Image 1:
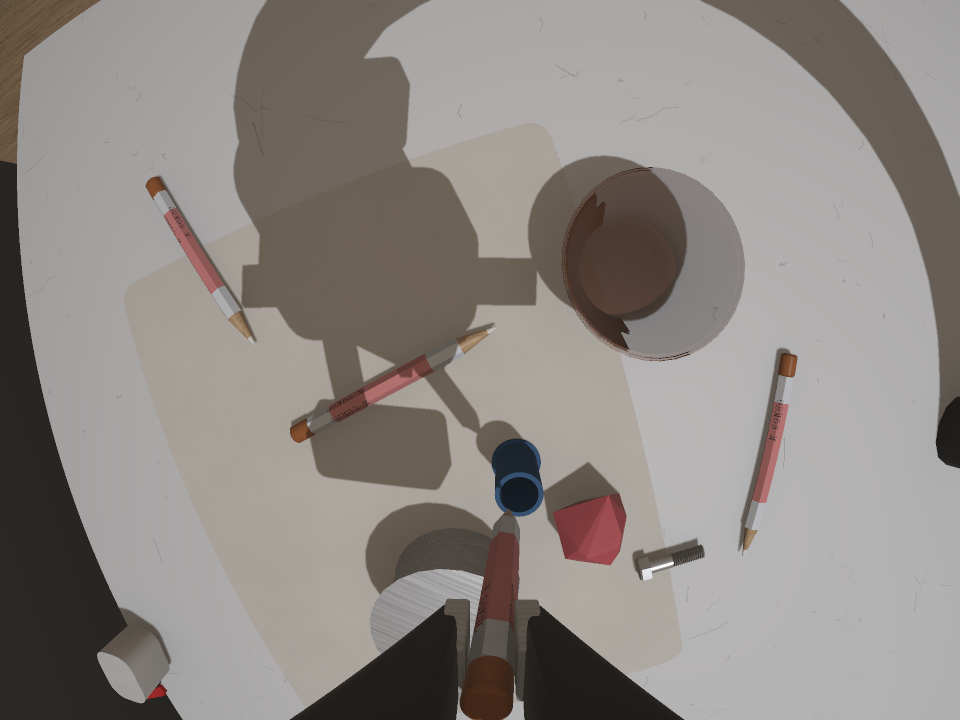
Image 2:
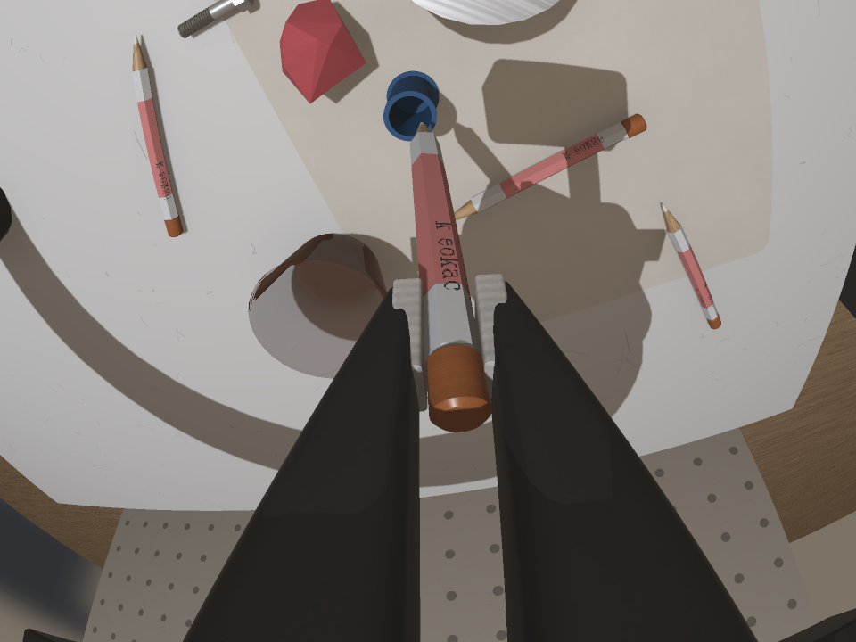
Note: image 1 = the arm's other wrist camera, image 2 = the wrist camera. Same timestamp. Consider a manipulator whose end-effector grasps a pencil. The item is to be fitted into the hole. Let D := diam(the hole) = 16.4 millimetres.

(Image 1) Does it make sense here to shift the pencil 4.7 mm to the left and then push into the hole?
Not yet. That move goes the wrong way. Tilt the pencil's back end 2.3 degrees to the right and 6.7 degrees away from the viewer, pivoting on its leading end. Shift the pencil 4.7 mm to the right. Then guide it straight in.
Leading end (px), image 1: [508, 510]
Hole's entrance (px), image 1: [519, 494]
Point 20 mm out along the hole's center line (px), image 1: [521, 515]
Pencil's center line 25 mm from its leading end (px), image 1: [506, 532]
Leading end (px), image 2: [421, 123]
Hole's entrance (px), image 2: [410, 116]
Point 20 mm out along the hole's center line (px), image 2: [408, 130]
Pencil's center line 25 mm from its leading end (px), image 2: [425, 151]
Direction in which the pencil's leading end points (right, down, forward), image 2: [-0.06, -0.72, 0.69]
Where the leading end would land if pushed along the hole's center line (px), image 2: [422, 114]
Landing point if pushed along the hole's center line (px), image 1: [508, 496]
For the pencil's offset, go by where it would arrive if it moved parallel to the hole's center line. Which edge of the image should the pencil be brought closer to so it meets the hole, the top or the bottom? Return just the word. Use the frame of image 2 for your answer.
bottom
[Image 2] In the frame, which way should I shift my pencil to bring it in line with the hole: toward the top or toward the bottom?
bottom
